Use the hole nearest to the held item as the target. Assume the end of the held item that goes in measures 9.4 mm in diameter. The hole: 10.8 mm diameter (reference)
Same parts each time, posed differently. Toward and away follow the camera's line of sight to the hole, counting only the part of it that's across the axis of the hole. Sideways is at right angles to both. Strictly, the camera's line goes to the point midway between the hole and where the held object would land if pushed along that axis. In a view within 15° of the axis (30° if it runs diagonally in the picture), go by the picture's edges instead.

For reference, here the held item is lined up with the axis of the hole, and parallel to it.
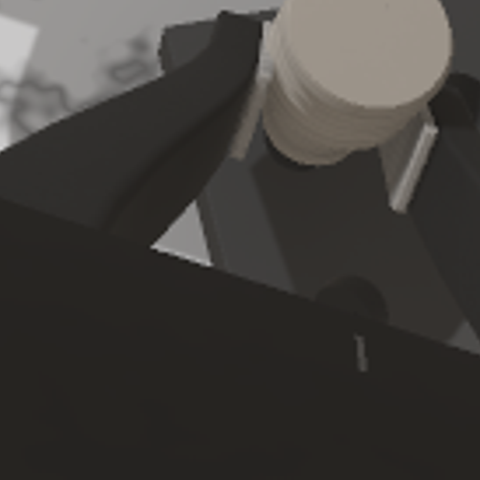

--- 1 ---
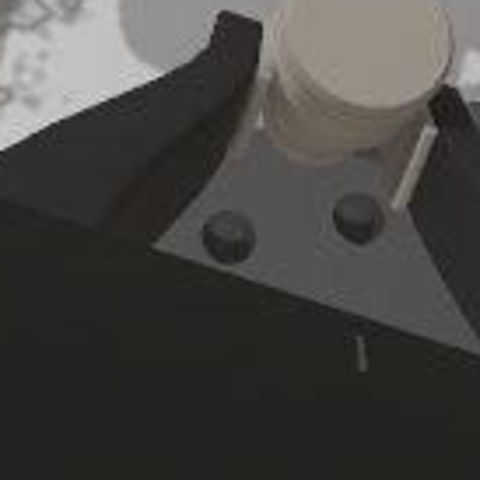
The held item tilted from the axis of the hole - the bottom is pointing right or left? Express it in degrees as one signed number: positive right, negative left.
0.8
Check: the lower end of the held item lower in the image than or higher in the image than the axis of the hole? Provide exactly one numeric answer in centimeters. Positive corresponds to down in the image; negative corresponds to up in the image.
-0.1
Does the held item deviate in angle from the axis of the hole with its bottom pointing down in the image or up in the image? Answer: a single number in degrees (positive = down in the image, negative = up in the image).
-0.4
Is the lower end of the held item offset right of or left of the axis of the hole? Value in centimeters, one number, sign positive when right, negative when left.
0.1
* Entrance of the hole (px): (229, 237)
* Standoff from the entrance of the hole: 5.4 cm

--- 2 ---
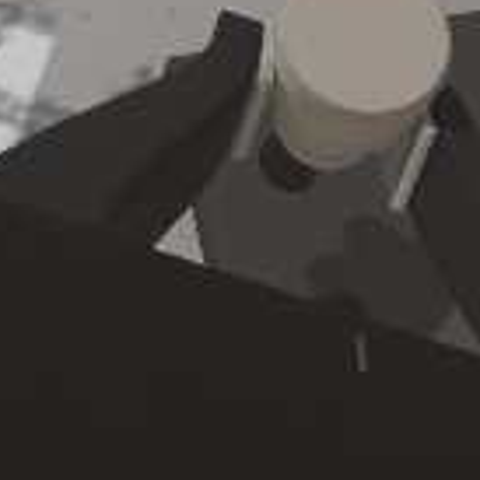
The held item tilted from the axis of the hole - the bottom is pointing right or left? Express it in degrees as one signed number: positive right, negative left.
5.2
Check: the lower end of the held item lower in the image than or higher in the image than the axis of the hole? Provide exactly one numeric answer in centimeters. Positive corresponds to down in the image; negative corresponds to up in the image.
0.2
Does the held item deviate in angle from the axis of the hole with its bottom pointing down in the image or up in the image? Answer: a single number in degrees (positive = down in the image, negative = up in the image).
-2.1
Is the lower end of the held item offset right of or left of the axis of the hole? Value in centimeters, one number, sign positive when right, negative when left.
0.1
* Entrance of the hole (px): (291, 160)
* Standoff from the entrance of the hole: 1.3 cm

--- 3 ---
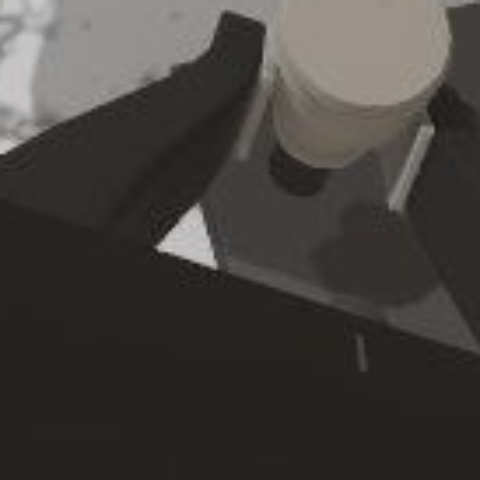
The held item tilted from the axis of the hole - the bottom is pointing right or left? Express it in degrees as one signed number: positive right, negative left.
2.4
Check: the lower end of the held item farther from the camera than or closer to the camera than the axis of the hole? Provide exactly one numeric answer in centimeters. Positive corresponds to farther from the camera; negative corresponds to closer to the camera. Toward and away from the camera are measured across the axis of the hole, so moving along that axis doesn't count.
0.0
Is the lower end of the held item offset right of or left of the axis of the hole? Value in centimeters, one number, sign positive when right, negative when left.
0.0
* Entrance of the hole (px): (301, 164)
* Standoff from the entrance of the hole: 1.2 cm
